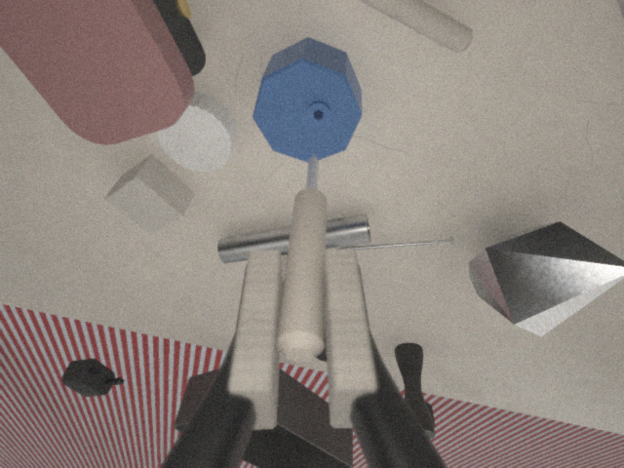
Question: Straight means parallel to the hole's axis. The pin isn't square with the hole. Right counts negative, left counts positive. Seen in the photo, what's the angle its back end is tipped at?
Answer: -2°
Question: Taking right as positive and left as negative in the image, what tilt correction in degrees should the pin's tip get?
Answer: 2°
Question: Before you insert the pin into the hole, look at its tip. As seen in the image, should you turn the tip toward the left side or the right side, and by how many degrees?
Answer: The right side, 2 degrees
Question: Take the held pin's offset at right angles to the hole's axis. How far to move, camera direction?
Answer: 2.5 mm toward the camera.
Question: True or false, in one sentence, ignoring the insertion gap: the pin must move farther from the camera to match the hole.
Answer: False, it must not move farther from the camera.
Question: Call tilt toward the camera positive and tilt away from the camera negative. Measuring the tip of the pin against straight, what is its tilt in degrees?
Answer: -3°
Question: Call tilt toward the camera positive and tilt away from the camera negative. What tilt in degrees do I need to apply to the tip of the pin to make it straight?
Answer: +3°
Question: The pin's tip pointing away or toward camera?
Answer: away
